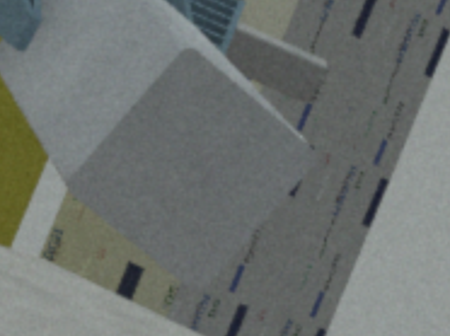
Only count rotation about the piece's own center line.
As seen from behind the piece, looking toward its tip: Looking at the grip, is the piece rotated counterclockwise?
yes

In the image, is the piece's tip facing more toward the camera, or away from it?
toward
